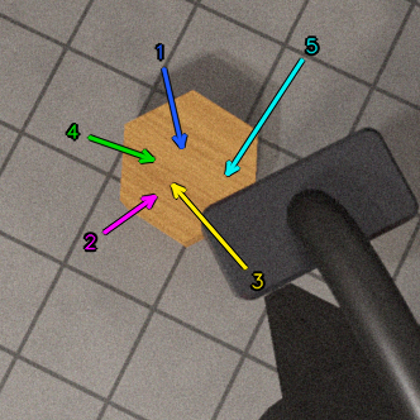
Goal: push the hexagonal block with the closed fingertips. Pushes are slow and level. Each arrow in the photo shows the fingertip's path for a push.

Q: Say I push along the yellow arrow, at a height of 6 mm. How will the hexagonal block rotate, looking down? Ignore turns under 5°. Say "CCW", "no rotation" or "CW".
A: CW
